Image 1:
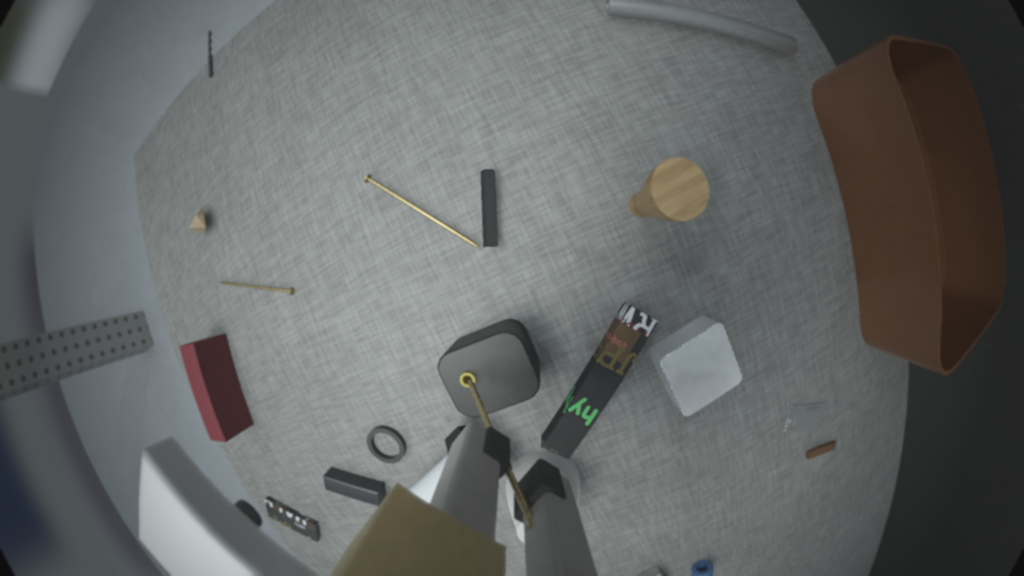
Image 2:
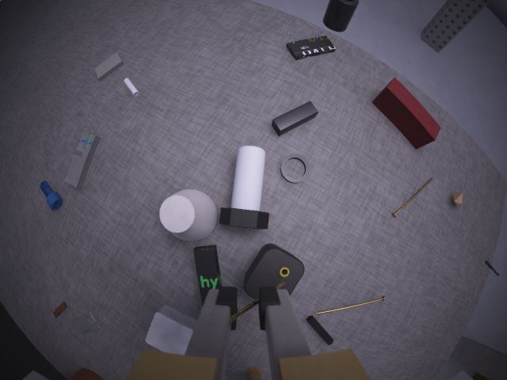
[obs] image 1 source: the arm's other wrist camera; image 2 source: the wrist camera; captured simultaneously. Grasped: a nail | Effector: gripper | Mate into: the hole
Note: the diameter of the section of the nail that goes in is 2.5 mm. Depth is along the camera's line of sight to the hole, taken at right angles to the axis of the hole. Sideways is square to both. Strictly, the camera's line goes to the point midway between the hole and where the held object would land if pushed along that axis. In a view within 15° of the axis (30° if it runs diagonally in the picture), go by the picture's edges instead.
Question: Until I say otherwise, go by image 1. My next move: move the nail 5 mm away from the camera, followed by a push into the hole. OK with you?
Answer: No. Tilt the nail's tail end 29° left and 3° towards the camera, pivoting on its tip. Then make that move, and slide it straight in.

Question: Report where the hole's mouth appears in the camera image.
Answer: [467, 380]

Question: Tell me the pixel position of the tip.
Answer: [469, 378]

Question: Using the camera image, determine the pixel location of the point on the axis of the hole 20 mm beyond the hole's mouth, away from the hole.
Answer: [458, 397]

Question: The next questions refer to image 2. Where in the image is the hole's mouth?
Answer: [284, 272]

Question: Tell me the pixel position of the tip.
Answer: [286, 280]

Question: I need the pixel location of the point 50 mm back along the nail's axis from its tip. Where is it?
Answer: [254, 303]

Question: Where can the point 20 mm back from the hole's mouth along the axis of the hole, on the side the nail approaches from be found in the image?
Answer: [289, 278]

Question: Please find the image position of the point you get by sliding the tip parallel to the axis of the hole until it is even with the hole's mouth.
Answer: [284, 277]

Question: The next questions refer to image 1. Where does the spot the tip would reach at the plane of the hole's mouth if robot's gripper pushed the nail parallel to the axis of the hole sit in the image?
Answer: [472, 372]
